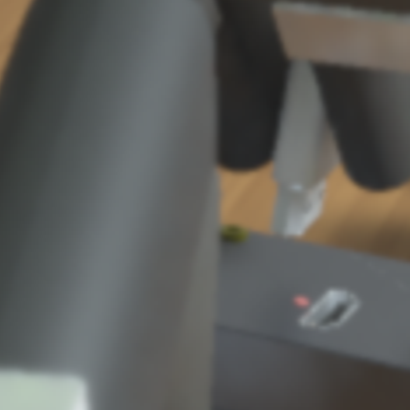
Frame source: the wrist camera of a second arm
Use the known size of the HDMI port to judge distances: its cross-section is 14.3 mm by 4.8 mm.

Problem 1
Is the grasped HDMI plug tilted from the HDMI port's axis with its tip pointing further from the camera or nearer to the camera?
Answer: further
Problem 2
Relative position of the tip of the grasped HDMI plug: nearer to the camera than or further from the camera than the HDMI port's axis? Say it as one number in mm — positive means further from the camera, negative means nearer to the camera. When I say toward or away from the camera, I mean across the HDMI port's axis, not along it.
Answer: 17.0
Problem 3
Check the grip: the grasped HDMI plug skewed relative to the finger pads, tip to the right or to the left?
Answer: left
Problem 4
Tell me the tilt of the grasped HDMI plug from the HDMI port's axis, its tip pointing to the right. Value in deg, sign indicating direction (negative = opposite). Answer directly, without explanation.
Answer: -4
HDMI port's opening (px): (332, 309)
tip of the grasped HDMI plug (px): (297, 221)
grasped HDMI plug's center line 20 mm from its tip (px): (317, 109)
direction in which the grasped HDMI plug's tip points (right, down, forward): [-0.19, 0.95, 0.24]
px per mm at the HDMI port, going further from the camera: 2.5
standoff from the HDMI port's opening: 7.8 mm
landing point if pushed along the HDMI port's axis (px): (292, 266)
